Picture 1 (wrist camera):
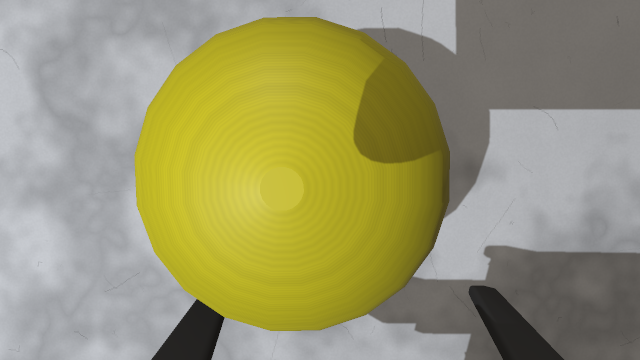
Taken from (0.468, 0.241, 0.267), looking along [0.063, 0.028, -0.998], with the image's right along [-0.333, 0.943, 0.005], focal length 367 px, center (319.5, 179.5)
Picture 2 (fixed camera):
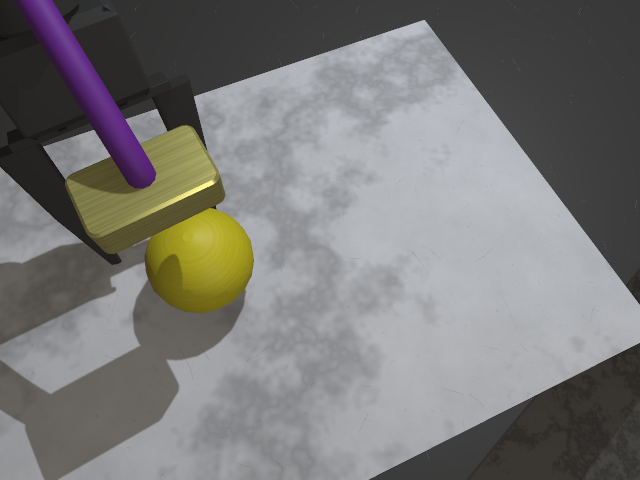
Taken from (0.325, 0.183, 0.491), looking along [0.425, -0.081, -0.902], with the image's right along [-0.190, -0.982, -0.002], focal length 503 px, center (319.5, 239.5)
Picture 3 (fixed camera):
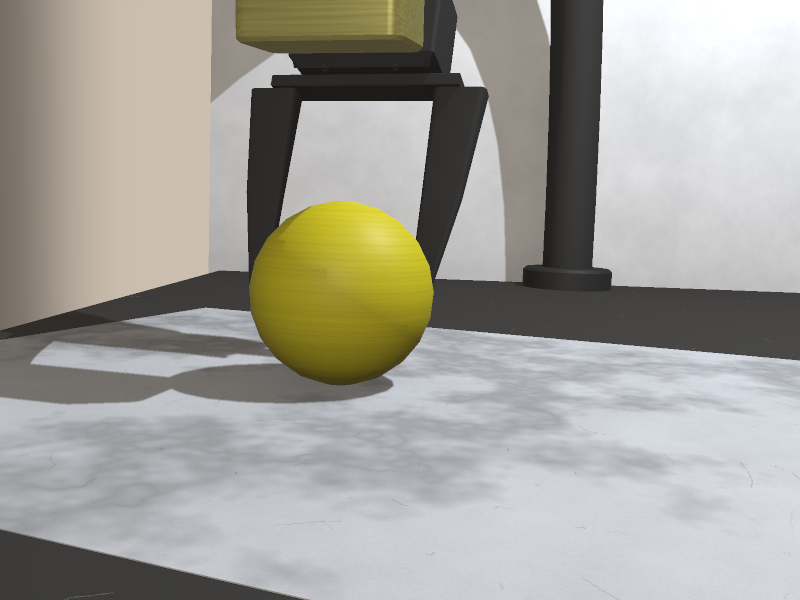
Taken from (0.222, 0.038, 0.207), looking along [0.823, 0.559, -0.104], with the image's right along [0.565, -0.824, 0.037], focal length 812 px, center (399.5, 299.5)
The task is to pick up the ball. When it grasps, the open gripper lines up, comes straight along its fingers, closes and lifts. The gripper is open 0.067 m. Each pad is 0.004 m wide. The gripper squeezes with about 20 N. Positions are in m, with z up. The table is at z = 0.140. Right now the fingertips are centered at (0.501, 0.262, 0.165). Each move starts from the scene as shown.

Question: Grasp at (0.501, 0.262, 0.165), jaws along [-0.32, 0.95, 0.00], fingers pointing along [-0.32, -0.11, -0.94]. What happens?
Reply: A finger catches its edge, and pushes it aside.

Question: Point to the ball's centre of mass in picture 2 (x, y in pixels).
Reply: (200, 259)

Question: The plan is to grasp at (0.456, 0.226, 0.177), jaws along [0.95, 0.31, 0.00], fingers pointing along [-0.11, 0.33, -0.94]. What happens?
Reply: A finger hits the ball on the way in.
